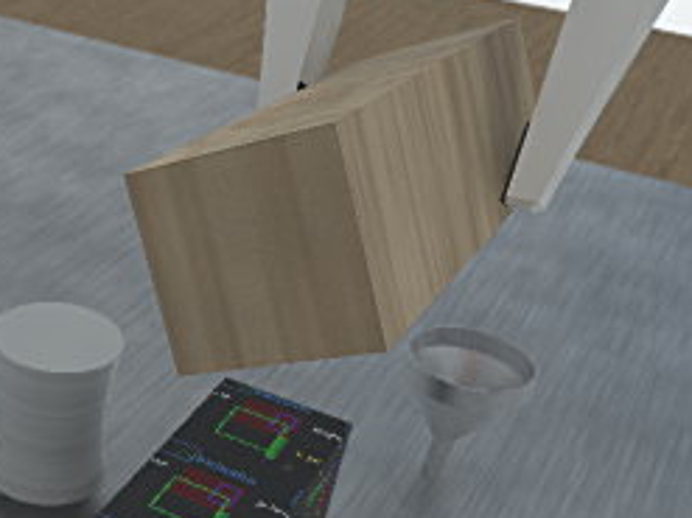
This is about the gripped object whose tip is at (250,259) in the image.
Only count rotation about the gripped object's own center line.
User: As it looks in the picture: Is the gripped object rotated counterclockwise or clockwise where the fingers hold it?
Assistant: Counterclockwise
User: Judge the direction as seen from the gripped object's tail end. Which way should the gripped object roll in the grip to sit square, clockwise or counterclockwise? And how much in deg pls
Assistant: 25° counterclockwise
